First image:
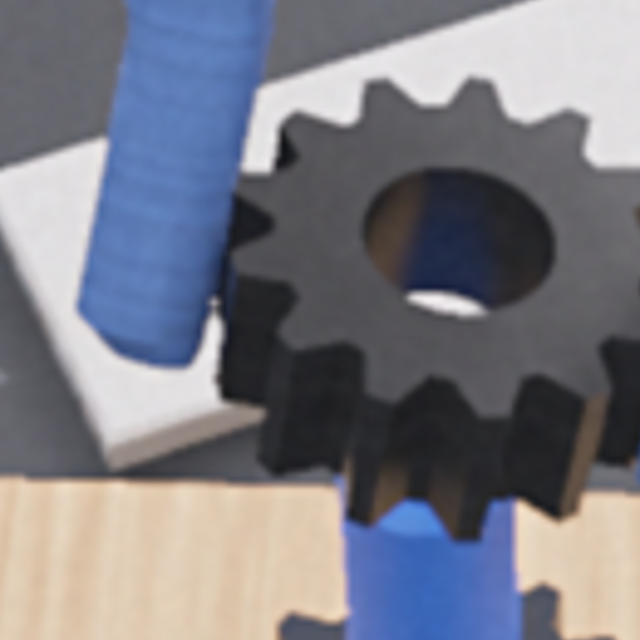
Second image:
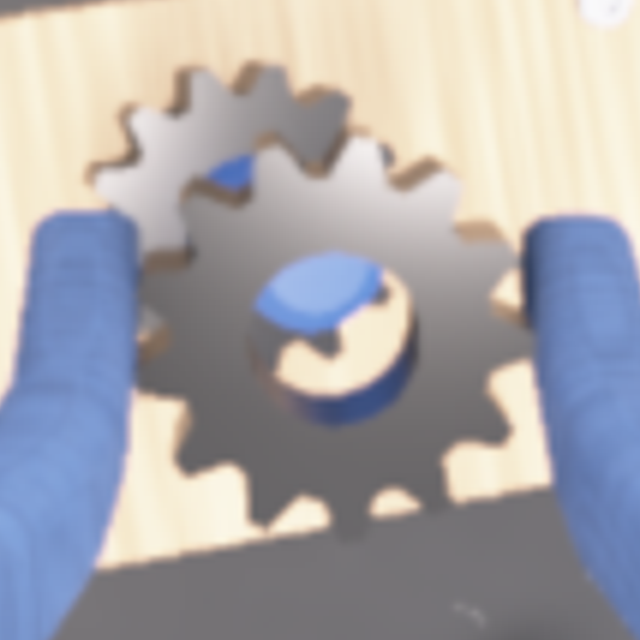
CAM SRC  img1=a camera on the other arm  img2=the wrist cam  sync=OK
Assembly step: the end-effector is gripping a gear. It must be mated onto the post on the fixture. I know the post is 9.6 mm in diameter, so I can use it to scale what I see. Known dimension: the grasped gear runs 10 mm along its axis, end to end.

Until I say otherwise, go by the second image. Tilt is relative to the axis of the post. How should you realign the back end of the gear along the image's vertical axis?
Tilt it up
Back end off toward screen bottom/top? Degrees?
Toward screen bottom, 2.3°
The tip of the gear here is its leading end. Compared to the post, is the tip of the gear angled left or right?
Right.
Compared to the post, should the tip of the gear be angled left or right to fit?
Left.
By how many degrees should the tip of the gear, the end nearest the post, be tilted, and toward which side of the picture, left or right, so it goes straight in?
8.8° to the left
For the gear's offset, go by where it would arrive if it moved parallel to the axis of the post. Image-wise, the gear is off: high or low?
Low
